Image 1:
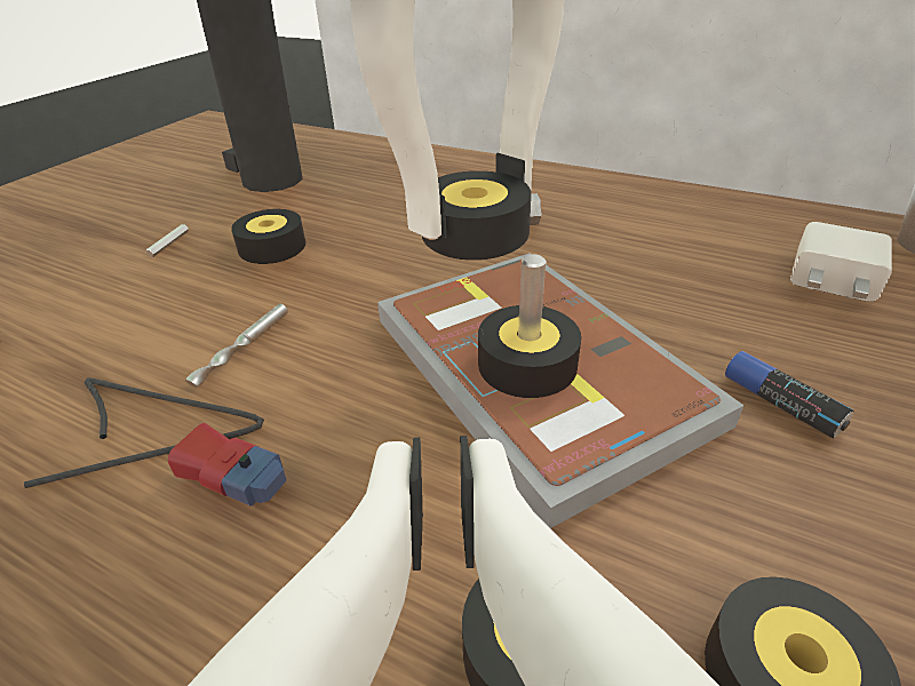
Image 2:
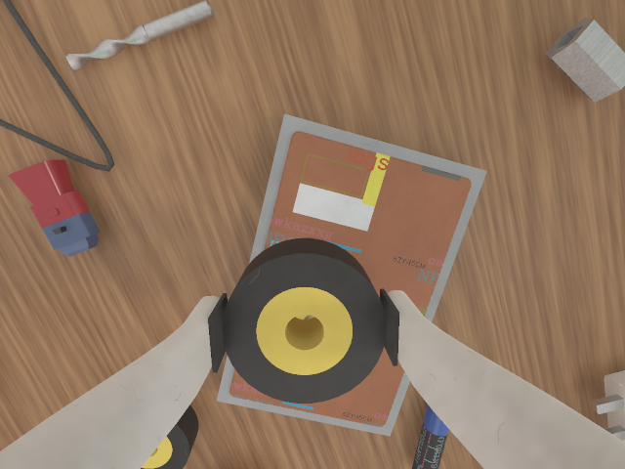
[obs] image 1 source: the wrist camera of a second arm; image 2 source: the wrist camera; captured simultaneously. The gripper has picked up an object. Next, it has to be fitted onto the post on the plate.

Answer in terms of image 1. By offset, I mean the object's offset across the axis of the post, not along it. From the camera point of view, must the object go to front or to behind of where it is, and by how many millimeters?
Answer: To front, 14.9 mm
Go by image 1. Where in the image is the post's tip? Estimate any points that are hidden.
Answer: (533,259)
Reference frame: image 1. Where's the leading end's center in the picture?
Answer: (475,233)
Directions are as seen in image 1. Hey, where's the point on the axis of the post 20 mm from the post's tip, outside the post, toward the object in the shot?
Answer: (536,212)
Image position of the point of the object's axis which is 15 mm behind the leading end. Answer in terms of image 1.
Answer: (474,200)
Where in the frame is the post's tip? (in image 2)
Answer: (317,374)
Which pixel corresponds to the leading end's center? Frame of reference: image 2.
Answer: (304,304)
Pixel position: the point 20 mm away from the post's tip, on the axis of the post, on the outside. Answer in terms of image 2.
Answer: (321,416)
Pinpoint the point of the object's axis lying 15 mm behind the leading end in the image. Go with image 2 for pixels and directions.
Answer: (304,326)
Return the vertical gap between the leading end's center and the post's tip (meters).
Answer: 0.0032 m
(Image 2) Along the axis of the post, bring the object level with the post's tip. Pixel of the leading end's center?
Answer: (304,300)
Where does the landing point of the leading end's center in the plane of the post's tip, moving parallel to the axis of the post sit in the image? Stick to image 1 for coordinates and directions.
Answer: (475,240)
